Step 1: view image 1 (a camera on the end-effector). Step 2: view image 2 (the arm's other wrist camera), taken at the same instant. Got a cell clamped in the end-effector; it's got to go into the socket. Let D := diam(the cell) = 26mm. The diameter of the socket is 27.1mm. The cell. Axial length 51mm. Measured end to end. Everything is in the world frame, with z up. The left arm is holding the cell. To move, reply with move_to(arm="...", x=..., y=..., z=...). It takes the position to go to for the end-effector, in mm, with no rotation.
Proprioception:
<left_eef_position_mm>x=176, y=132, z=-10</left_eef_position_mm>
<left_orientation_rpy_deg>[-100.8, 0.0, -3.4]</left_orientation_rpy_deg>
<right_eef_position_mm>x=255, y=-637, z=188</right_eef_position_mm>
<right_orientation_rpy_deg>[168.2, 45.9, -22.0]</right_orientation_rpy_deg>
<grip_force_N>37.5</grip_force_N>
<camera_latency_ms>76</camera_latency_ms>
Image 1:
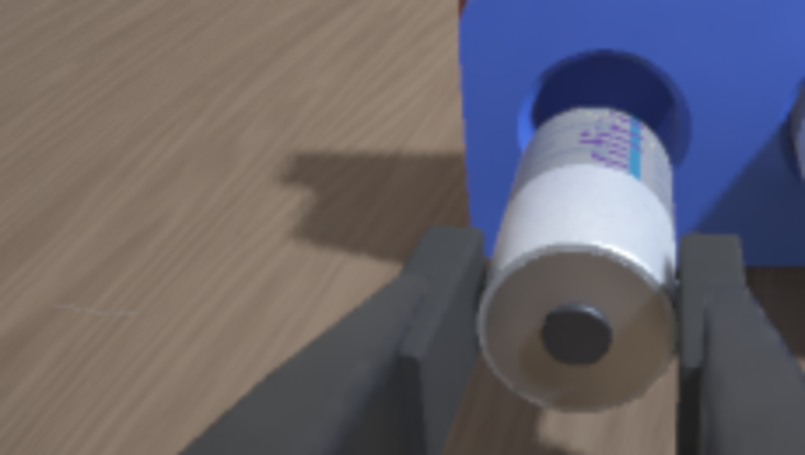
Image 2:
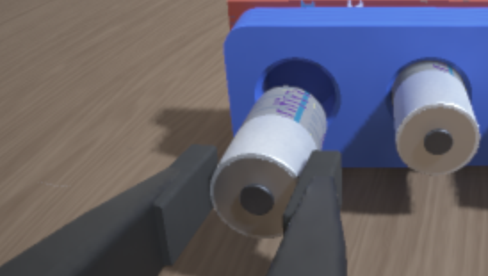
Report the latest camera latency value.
76 ms
